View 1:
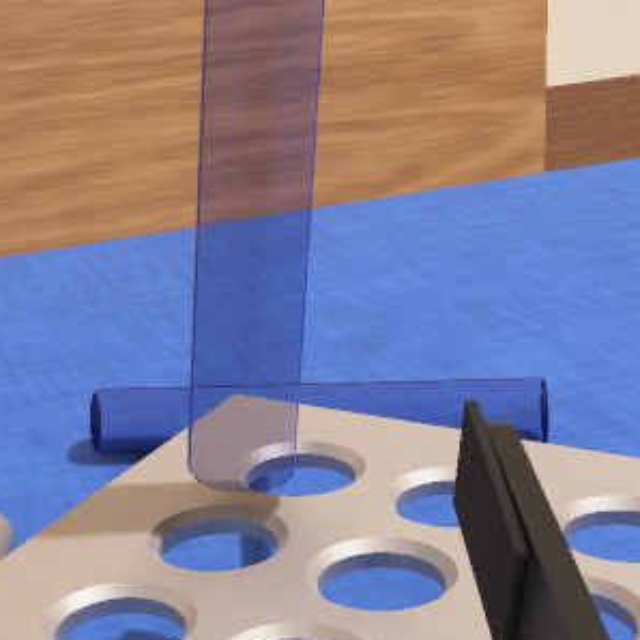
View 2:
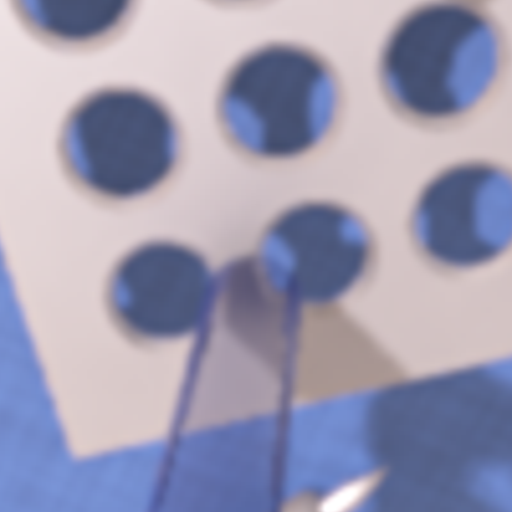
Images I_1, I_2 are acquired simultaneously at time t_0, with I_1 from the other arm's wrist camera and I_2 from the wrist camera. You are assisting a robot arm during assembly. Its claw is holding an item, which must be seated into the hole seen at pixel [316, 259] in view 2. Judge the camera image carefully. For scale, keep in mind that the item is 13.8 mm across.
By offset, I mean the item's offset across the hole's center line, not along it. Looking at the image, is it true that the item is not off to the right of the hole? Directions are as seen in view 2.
Yes

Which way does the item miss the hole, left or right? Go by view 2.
left

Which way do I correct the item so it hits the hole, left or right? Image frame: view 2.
right

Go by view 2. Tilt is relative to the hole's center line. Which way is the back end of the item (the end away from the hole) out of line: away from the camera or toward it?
Toward it

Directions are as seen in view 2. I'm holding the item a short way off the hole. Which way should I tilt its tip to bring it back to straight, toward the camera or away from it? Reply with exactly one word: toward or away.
toward

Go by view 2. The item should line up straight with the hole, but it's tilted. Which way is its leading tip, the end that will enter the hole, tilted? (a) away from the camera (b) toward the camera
a

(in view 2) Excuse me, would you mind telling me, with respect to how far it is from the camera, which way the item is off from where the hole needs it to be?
Too far from the camera

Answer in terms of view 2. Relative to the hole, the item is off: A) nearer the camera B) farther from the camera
B

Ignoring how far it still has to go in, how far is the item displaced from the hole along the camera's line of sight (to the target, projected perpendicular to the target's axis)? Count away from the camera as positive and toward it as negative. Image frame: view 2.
+3.0 mm

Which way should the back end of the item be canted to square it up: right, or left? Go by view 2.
It should be canted right.

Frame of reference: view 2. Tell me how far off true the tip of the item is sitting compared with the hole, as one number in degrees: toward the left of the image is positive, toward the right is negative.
-5°

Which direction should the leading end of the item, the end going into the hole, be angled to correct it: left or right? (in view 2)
left
